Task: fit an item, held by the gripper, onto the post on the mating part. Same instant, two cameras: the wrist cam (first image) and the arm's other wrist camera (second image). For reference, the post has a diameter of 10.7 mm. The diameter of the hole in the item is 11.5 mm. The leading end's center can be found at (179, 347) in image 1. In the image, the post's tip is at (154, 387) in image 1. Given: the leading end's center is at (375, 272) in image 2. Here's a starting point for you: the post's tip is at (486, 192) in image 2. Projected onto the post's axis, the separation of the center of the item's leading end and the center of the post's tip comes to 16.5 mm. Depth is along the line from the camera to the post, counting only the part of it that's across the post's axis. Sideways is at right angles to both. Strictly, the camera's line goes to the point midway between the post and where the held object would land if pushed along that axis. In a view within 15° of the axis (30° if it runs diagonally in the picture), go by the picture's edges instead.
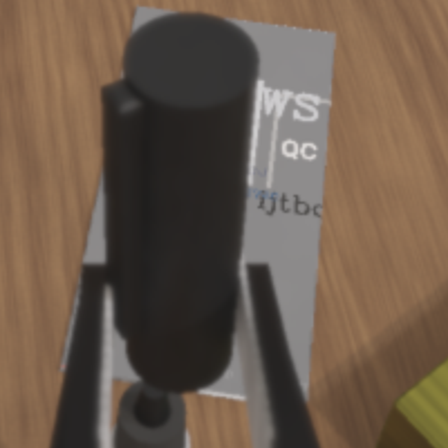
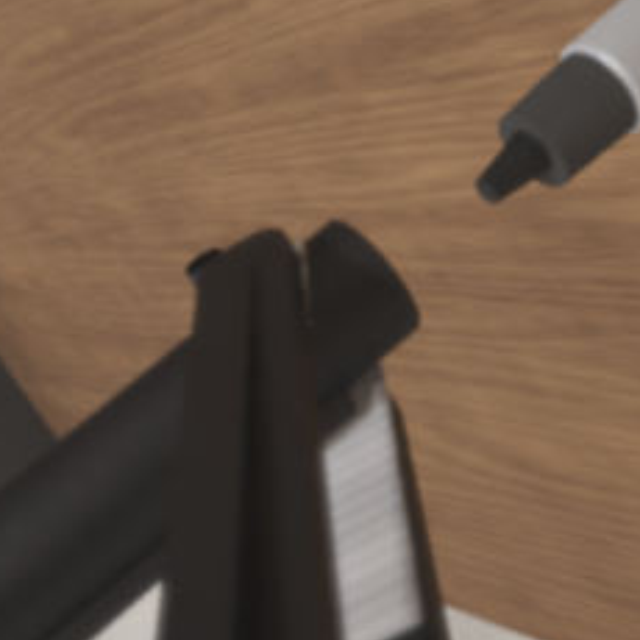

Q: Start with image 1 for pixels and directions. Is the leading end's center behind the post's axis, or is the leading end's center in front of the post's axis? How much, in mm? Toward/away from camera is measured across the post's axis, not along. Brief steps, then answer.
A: Image 1: leading end at (179, 347), post at (154, 387)
Image 2: leading end at (375, 272), post at (486, 192)
Let g be the gap along the axis, d the offset away from image 1's camera, and s the offset to the right in image 1
s ≈ 2.7 mm
In image 1 it looks 5.2 mm out along the axis: 0.42 g + 0.91 d - 0.02 s = 5.2
In image 2 it looks 13.5 mm out along the axis: 0.9 g + 0.37 d - 0.23 s = 13.5
Solving: g = 16.4 mm, d = -1.8 mm
Final answer: In front, 1.8 mm

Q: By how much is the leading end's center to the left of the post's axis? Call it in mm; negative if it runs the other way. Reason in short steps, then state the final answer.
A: Leading end at (179, 347), post at (154, 387)
Gap along the axis ≈ 16.5 mm
Pushed straight on, it lands at (172, 403)
Its miss has a component of 19.9 px to the right
Scale that way ≈ 7.34 px/mm
Offset = 19.9 / 7.34 = 2.7 mm
Final answer: -2.7

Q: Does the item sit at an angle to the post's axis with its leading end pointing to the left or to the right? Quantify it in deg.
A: Right, 2°

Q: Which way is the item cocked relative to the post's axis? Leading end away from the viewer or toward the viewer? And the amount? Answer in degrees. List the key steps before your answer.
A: If it were straight, the item would be seen about 27° from end-on
It's seen about 33° from end-on
Its back end leans 33 - 27 = 6° away from the viewer, so its leading end points toward the viewer
Final answer: Toward, 6°

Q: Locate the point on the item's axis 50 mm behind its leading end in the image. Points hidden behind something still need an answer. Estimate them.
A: (190, 66)

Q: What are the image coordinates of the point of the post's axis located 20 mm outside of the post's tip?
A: (160, 317)

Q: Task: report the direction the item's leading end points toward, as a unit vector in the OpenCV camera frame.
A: [0.00, 0.73, 0.68]

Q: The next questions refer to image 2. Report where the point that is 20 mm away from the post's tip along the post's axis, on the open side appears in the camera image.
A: (351, 311)

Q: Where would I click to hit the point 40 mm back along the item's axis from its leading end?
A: (51, 542)

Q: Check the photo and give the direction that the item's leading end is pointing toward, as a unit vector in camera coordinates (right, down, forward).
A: [0.77, -0.57, 0.29]

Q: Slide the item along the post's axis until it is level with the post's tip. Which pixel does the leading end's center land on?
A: (487, 174)

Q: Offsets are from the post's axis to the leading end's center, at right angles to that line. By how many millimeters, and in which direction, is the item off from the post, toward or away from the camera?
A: 3.1 mm toward the camera
